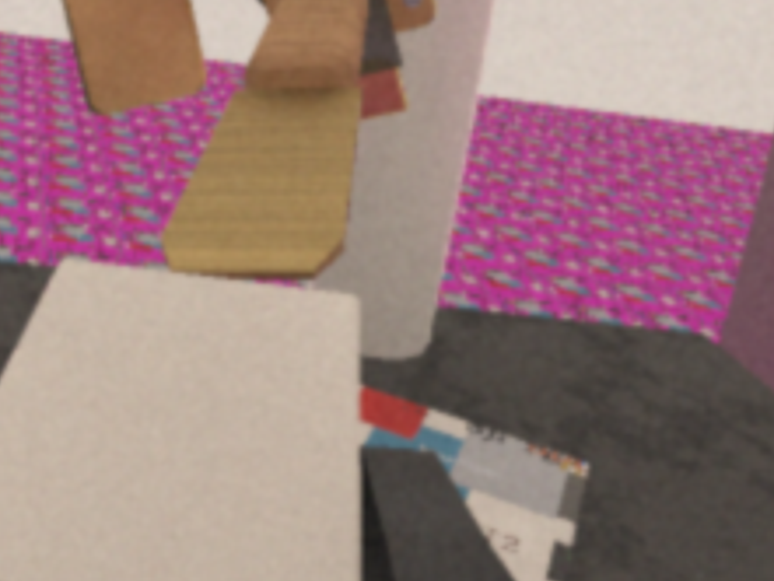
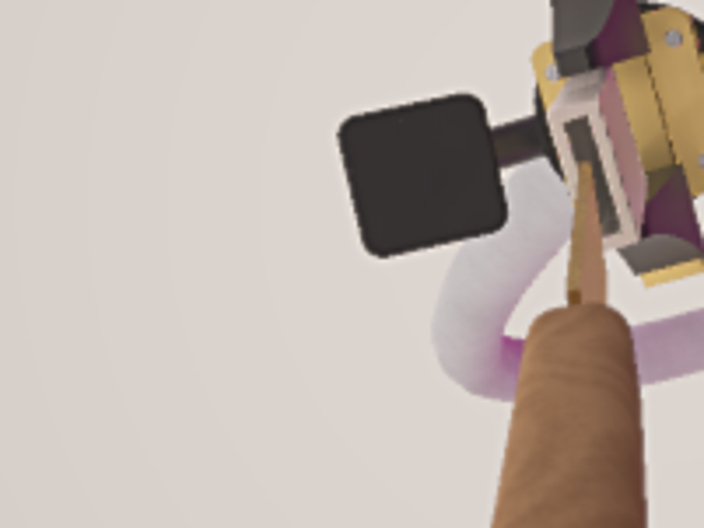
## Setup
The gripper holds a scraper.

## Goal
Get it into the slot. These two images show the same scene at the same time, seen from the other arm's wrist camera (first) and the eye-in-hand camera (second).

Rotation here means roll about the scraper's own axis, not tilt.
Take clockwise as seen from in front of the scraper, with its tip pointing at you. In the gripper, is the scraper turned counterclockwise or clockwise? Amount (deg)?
12 deg clockwise

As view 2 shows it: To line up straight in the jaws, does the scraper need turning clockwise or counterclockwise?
clockwise
